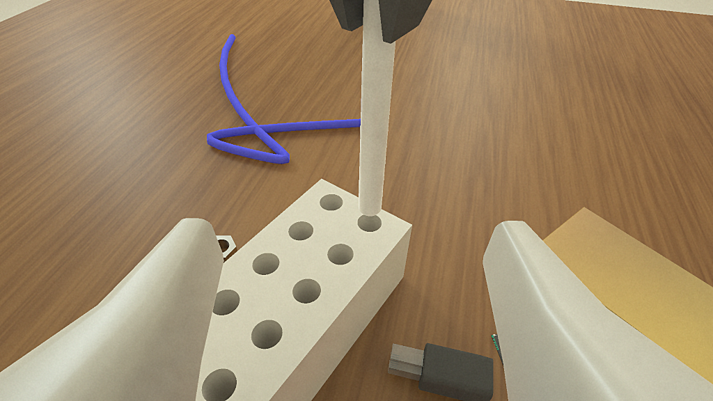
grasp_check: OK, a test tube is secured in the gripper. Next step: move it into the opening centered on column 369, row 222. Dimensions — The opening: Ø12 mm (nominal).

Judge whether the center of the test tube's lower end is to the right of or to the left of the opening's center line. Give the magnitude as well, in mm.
Left, 0.2 mm

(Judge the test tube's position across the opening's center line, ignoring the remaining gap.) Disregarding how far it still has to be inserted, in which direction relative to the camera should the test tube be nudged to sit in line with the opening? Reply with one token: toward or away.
away

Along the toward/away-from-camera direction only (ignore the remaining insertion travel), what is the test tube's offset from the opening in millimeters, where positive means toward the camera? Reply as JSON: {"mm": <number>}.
{"mm": 8.4}

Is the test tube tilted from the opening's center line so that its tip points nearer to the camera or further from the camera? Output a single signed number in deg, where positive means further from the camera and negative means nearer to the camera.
0

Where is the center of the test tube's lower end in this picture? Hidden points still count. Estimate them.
[369, 208]

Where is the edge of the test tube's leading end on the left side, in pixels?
[359, 207]

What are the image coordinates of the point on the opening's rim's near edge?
[369, 231]

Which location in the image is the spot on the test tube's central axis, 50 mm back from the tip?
[375, 110]

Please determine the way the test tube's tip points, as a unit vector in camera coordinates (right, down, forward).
[-0.01, 0.70, 0.71]

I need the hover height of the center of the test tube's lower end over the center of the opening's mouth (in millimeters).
18.8 mm

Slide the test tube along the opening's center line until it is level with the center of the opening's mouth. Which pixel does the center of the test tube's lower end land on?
[368, 235]
